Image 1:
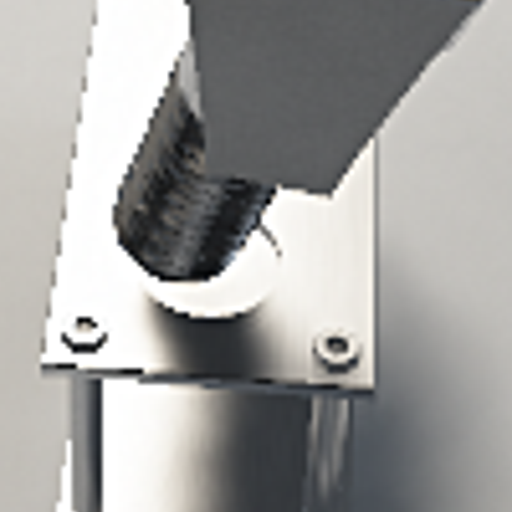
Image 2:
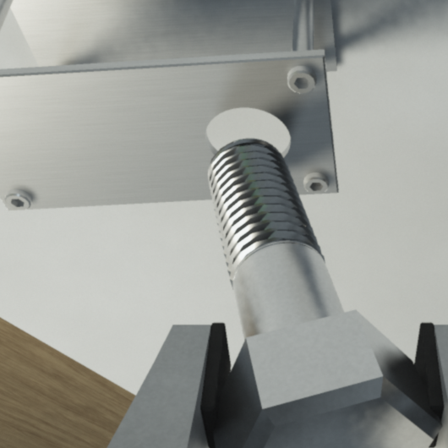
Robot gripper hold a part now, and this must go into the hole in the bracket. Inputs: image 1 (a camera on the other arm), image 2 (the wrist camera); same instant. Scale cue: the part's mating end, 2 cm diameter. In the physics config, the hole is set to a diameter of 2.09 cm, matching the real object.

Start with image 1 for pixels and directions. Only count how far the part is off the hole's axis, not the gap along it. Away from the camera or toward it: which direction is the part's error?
Away from the camera.
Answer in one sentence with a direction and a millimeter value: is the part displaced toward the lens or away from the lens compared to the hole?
It is displaced 0.9 mm away from the lens.
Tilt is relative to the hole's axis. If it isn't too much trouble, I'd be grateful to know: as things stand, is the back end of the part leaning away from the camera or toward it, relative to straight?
Toward
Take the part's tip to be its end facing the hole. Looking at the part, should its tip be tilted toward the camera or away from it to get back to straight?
toward
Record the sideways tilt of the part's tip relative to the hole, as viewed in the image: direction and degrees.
Left, 12.5°
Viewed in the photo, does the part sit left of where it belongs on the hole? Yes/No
Yes
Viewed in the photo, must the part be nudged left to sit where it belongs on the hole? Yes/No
No
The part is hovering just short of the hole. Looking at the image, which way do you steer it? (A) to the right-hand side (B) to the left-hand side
A
